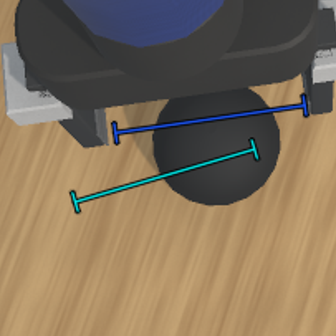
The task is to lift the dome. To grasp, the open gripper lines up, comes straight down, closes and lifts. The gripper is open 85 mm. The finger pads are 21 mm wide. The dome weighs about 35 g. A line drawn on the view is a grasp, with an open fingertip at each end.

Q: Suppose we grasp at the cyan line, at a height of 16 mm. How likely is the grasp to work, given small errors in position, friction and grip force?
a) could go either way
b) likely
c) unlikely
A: c
